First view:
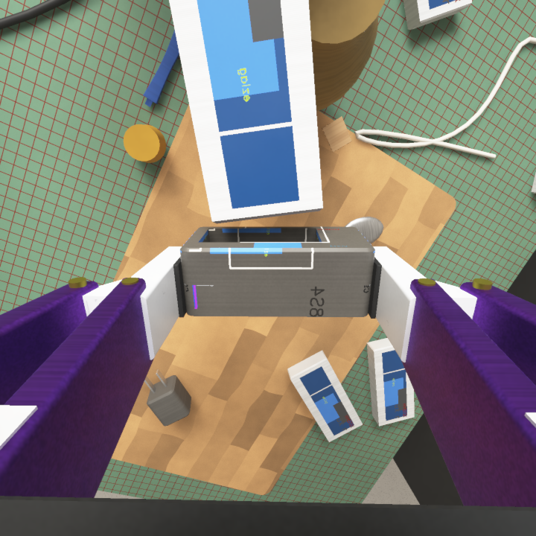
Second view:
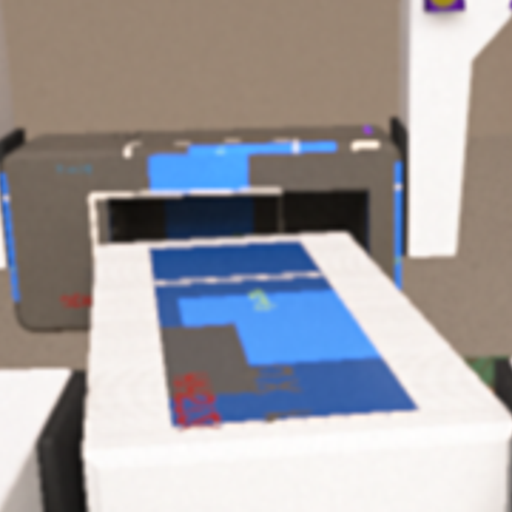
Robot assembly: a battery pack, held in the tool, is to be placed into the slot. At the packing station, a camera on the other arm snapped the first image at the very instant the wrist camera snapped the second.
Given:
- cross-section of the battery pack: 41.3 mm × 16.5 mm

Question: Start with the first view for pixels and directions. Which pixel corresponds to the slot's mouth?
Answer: x=261, y=234

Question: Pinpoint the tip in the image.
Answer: x=267, y=213

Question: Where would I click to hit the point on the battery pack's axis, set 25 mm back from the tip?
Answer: x=259, y=146

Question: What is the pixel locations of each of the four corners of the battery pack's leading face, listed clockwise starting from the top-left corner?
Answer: x=222, y=215, x=315, y=204, x=319, y=211, x=216, y=223

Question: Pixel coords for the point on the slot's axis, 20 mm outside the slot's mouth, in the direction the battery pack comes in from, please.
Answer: x=260, y=182

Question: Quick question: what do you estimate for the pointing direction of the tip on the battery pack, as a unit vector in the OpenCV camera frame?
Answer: [0.13, 0.92, 0.36]

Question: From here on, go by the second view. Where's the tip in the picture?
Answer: x=224, y=286

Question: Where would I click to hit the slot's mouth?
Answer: x=240, y=250

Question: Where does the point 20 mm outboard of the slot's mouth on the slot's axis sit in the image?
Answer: x=236, y=276

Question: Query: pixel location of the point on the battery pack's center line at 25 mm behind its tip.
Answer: x=237, y=324

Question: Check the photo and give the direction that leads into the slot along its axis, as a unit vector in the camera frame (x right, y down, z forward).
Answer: [0.00, -0.36, 0.93]

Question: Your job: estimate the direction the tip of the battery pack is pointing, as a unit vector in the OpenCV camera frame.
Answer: [-0.13, -0.35, 0.93]

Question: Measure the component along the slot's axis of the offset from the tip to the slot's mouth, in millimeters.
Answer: 7.4 mm

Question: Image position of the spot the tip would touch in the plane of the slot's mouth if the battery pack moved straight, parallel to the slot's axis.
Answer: x=226, y=276

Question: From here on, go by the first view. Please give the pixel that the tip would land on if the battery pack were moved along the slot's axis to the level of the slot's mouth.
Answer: x=268, y=231

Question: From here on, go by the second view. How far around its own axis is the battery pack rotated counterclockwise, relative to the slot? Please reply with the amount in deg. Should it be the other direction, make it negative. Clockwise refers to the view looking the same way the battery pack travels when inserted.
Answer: 0

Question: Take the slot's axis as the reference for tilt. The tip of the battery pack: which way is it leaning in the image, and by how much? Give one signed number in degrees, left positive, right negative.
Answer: 7°

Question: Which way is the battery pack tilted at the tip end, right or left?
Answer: Left

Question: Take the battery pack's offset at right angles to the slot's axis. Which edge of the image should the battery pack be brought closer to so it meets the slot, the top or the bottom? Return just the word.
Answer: top

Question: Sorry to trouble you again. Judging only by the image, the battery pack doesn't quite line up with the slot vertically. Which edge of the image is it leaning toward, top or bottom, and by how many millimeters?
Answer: Bottom, 4.6 mm
